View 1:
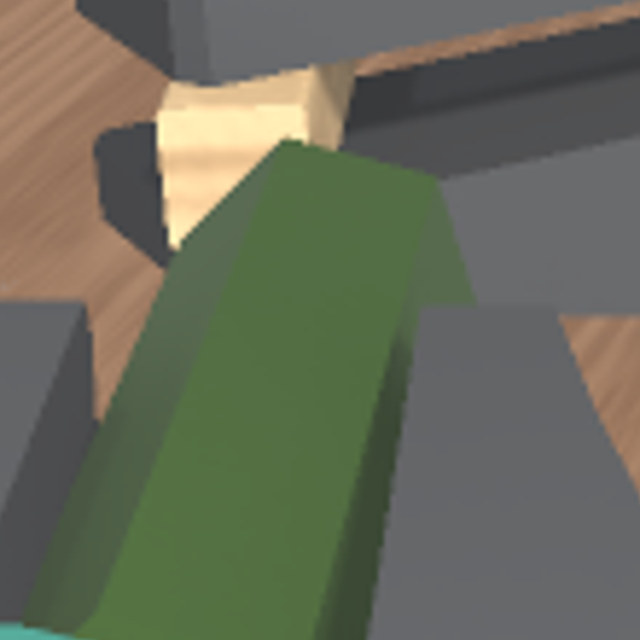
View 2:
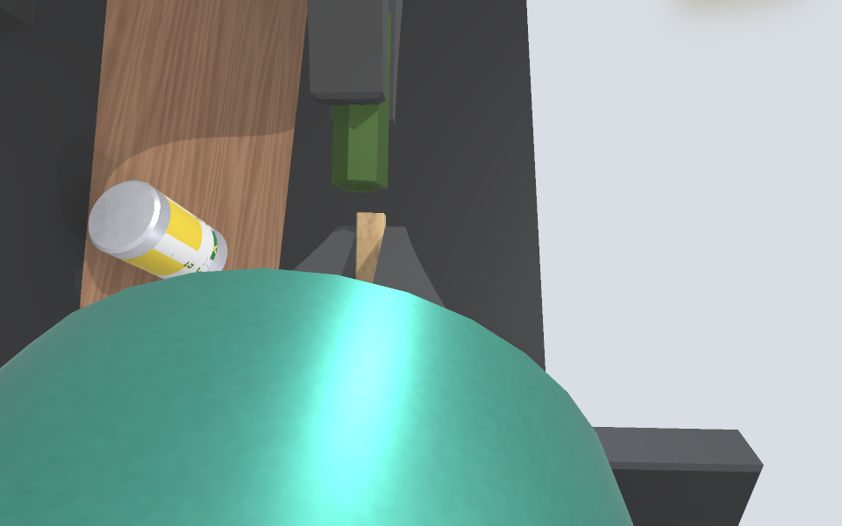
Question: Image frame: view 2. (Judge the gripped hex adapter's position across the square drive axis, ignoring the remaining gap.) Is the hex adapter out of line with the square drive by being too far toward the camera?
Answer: Yes

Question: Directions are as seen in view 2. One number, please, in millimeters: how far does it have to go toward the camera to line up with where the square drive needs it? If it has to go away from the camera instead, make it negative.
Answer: -4.0 mm

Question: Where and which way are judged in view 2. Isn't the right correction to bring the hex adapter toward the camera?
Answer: No

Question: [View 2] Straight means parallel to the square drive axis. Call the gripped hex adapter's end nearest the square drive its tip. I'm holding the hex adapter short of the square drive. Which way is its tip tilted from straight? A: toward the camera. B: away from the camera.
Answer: A

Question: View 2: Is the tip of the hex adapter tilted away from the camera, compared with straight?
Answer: No

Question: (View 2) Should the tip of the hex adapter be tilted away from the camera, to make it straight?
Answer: Yes

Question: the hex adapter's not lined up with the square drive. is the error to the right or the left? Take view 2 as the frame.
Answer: to the left
